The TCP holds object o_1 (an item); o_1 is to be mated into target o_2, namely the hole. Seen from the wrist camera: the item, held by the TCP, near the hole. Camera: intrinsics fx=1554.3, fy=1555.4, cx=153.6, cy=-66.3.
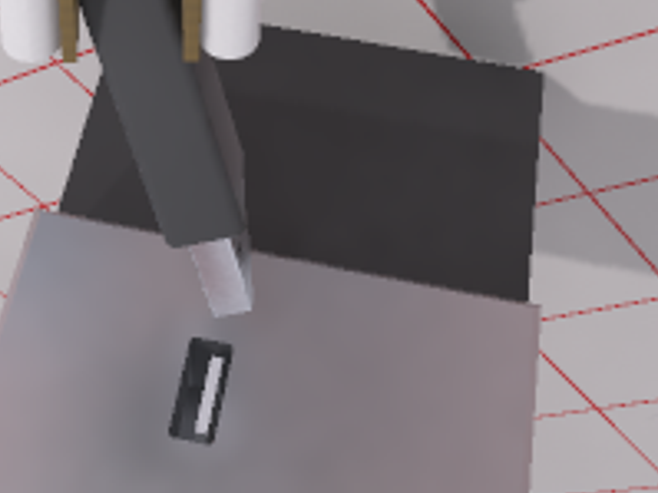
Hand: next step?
Swing the item's tail end 16° right and 14° to the near side, pivoting on its tip. Turn it 14° clockwise, as seen from its tail end. Shift the item 0.003 m left and 0.009 m to the near side. Then slide it straight in.

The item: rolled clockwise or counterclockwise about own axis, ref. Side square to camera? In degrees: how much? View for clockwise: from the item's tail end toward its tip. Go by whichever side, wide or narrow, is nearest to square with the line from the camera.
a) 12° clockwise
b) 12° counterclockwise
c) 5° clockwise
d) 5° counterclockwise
a

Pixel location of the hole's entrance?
(201, 389)

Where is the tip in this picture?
(232, 276)

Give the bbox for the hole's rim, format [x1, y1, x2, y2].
[167, 336, 234, 446]

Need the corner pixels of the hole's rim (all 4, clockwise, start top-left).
(190, 336), (234, 344), (213, 446), (167, 436)

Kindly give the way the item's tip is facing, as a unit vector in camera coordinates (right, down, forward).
[0.27, 0.82, 0.51]

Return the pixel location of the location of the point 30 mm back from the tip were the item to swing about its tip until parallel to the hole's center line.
(241, 118)

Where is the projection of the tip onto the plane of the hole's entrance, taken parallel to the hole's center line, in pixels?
(229, 321)
